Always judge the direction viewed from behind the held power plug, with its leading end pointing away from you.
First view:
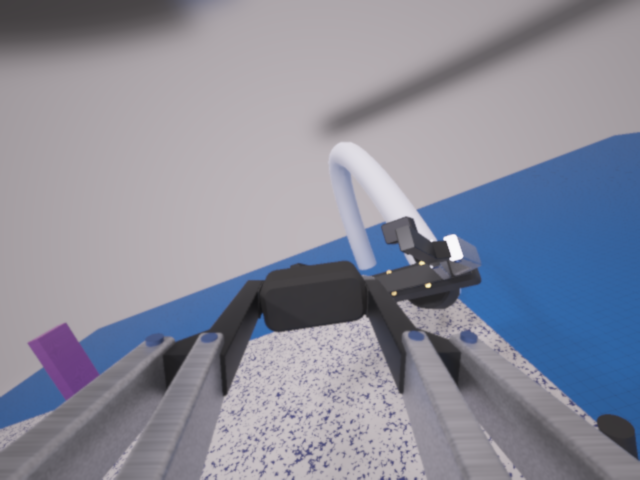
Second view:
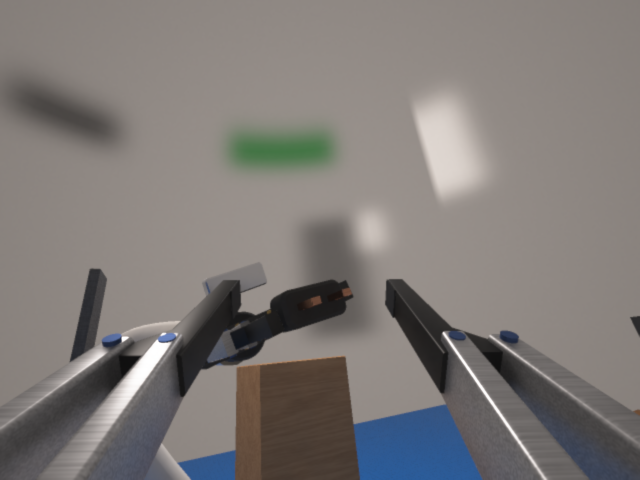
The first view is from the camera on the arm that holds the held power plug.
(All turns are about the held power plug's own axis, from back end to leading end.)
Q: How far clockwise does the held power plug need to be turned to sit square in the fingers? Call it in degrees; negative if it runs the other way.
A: +7
